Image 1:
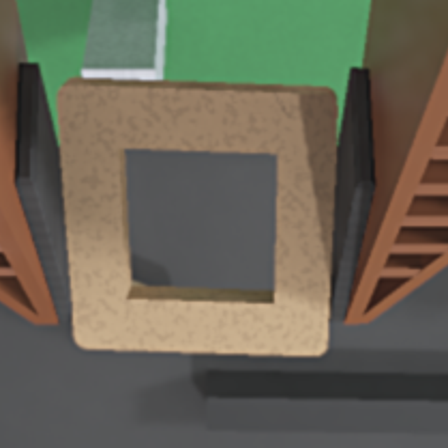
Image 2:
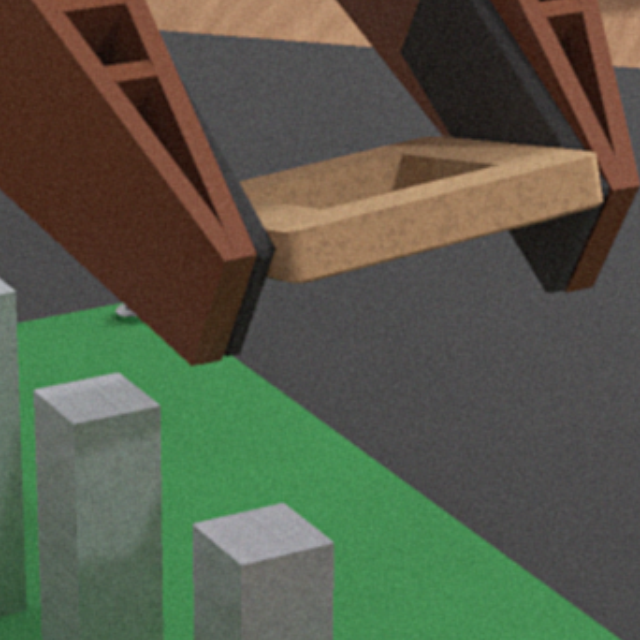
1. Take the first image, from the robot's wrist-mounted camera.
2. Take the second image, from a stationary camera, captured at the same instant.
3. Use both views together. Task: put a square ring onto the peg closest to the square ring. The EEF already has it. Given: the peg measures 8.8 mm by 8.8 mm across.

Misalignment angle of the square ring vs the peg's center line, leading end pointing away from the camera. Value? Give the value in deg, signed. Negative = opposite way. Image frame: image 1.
14
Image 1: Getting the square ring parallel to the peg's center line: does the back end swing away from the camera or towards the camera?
away
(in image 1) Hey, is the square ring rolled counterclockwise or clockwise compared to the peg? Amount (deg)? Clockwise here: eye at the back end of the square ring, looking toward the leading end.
clockwise, 1 degree
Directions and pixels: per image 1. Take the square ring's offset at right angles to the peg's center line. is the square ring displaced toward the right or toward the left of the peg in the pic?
toward the right
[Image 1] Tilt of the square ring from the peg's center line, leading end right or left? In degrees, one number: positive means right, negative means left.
5
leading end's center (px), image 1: (202, 216)
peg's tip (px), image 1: (121, 104)
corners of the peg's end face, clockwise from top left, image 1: (81, 70), (155, 69), (159, 137), (89, 137)
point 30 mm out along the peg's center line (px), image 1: (108, 239)
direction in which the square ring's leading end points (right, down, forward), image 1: [-0.01, -0.53, 0.85]
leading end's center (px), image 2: (371, 230)
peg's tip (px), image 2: (263, 533)
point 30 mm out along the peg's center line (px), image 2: (264, 196)
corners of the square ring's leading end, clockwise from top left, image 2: (146, 254), (435, 181), (609, 204), (297, 286)
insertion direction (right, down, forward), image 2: [-0.01, 0.90, 0.44]
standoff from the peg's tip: 25.5 mm
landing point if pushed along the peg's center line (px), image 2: (366, 510)
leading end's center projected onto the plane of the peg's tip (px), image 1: (202, 105)
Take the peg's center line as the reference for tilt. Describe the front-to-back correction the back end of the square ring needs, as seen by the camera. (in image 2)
Leaning toward the camera
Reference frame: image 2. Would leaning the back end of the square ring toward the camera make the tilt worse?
No
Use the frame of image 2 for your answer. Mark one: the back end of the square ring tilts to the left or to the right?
left
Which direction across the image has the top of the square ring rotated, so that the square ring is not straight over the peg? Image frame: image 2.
Left
